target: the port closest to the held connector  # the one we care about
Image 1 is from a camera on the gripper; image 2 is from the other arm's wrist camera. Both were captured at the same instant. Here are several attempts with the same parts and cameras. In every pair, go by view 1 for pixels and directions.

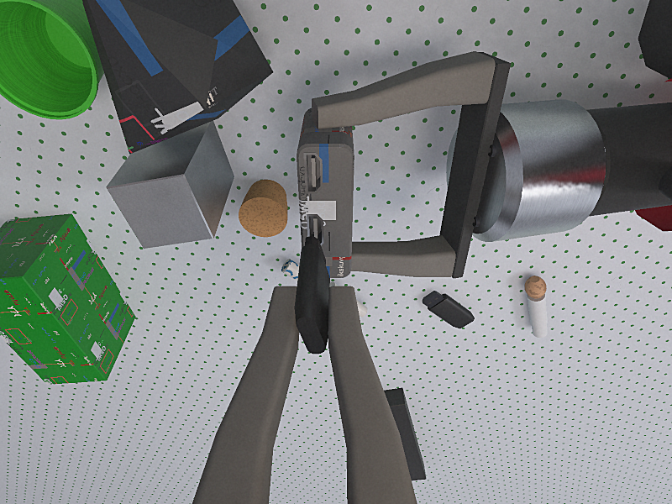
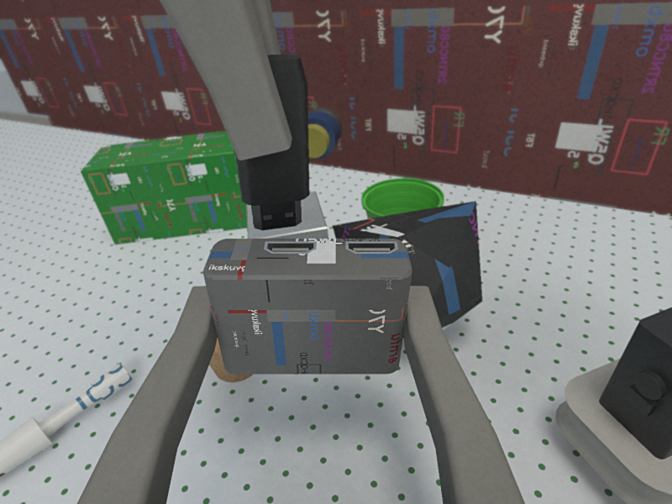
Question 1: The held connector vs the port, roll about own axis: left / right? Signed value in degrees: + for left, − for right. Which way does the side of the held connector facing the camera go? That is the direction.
15
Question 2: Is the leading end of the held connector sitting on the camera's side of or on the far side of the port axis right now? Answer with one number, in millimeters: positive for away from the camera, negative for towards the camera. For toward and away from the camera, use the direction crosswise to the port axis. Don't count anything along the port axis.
2.9
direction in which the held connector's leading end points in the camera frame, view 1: [0.01, -0.58, 0.81]
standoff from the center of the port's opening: 8.5 mm

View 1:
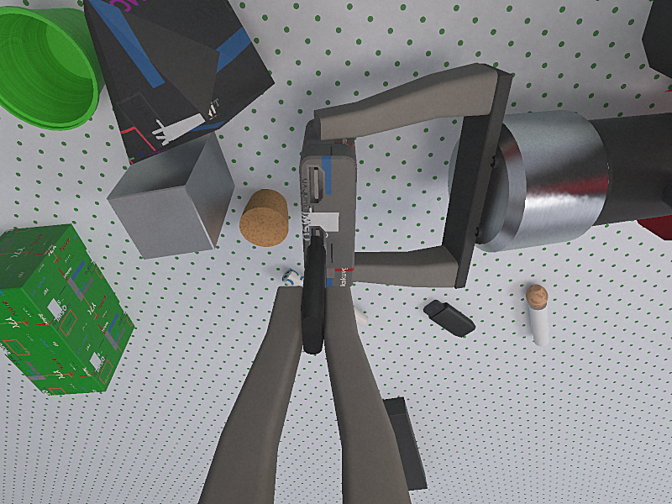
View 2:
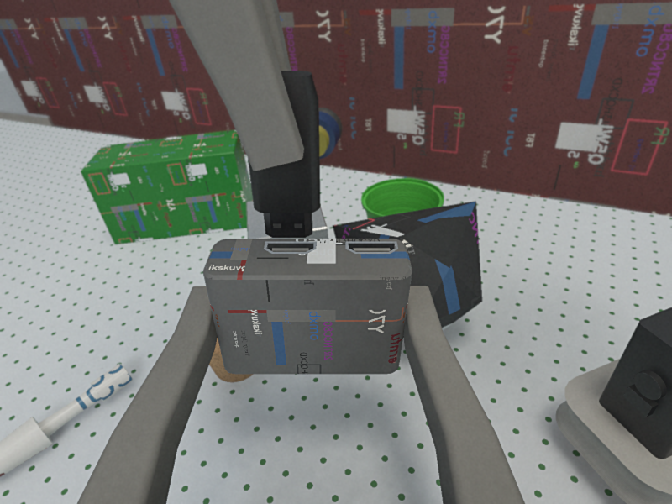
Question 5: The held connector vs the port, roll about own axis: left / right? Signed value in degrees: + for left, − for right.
0
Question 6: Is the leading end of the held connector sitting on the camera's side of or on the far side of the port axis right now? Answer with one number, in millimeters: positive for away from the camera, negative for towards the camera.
0.0
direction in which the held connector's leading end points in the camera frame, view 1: [0.01, -0.58, 0.81]
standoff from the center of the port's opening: 4.8 mm

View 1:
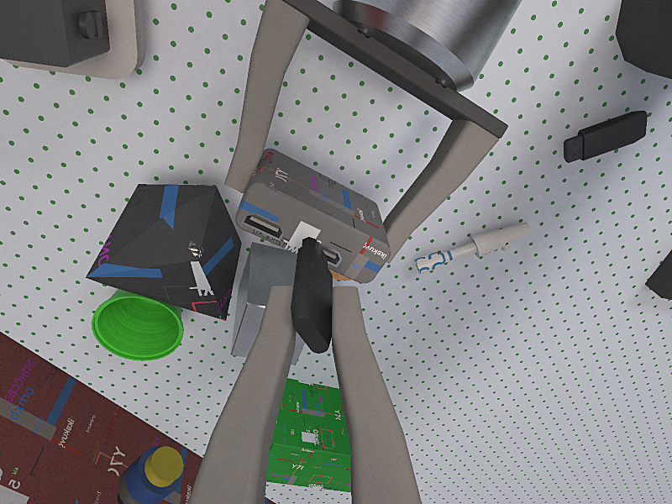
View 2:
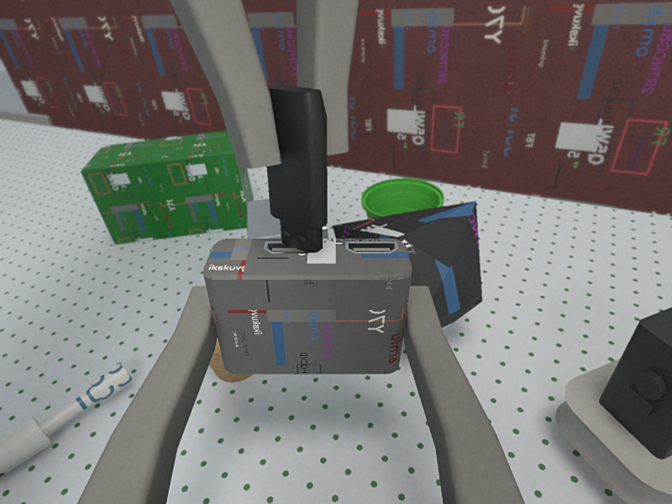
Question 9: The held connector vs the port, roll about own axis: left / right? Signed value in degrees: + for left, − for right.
-34
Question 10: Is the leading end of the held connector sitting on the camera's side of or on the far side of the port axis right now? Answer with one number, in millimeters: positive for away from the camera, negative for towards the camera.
-1.5
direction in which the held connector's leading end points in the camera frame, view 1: [0.01, -0.58, 0.81]
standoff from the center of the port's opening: 0.6 mm

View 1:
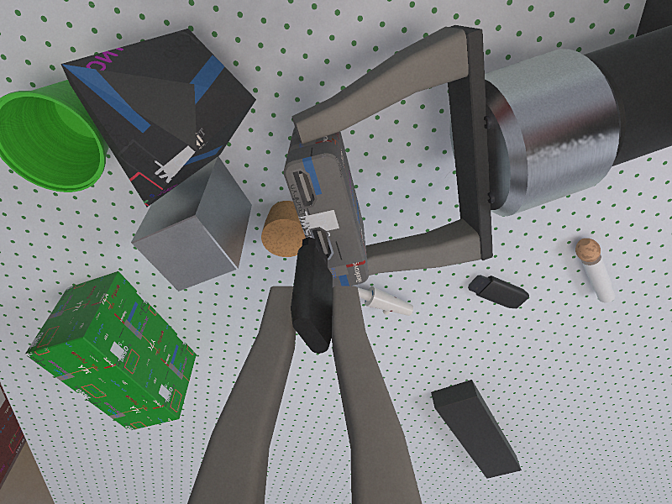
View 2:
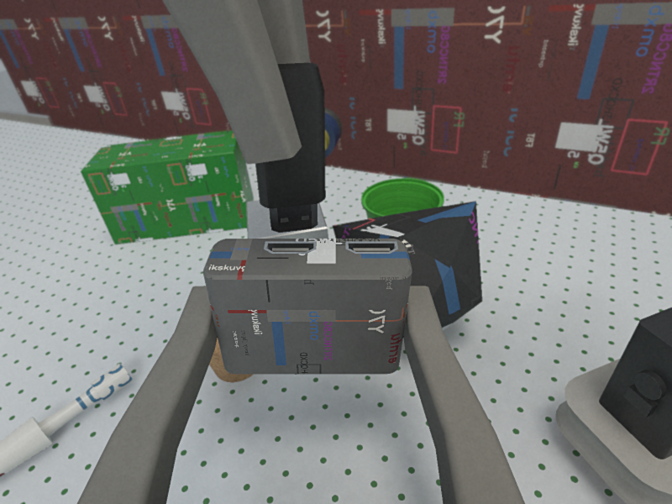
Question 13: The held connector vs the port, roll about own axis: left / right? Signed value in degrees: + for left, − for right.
12
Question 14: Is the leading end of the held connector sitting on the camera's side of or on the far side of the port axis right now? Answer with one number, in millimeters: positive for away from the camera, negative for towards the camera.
-0.9
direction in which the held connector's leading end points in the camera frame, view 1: [0.01, -0.58, 0.81]
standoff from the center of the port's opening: 6.0 mm
